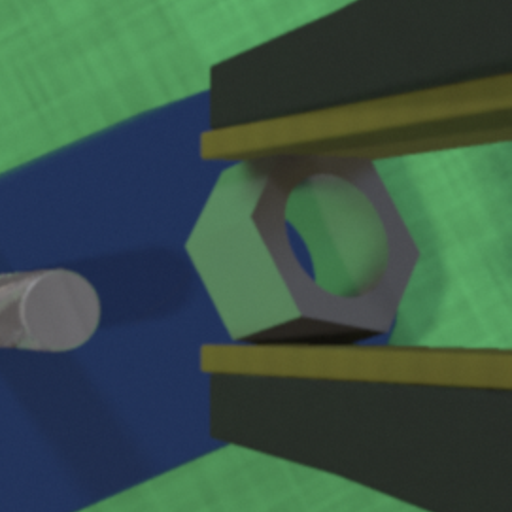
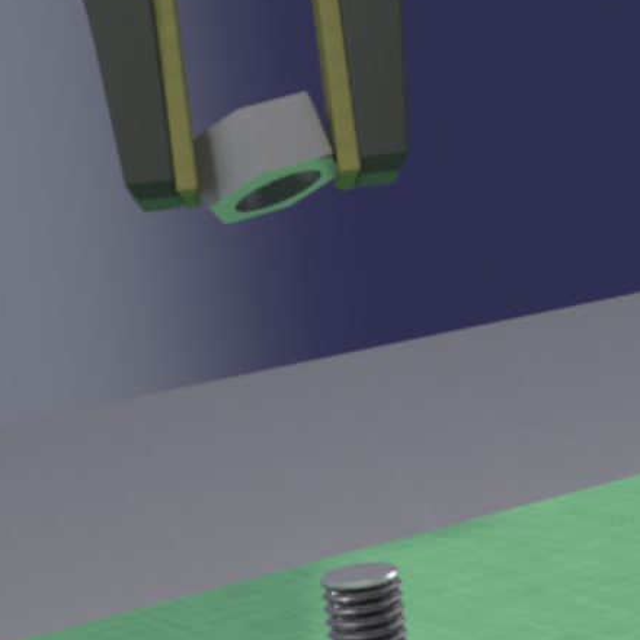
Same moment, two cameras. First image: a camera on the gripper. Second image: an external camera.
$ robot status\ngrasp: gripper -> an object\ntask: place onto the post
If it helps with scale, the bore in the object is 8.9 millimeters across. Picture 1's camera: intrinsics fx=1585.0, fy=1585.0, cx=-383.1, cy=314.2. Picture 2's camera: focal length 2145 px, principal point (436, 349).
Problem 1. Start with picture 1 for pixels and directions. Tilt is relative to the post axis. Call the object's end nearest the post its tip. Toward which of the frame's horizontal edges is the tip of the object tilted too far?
Toward the bottom edge

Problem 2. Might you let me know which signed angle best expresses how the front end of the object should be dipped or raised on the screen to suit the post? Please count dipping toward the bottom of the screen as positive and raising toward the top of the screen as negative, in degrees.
-15°

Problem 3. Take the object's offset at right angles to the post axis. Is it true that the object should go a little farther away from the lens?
No

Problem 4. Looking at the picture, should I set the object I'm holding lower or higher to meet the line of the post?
lower

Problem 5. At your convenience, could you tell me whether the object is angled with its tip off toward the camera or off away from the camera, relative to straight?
Toward

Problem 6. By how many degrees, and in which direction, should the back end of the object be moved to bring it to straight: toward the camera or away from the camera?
19°, toward the camera
